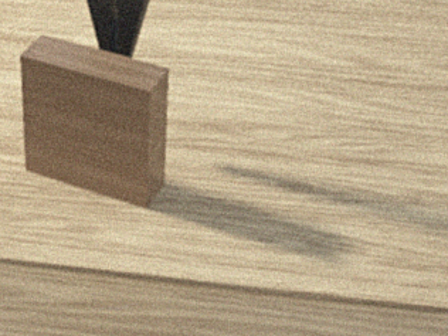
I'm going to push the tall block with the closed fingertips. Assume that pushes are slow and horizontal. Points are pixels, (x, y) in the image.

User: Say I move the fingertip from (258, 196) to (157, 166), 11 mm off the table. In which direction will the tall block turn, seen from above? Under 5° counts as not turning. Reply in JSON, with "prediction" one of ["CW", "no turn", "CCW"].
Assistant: {"prediction": "no turn"}
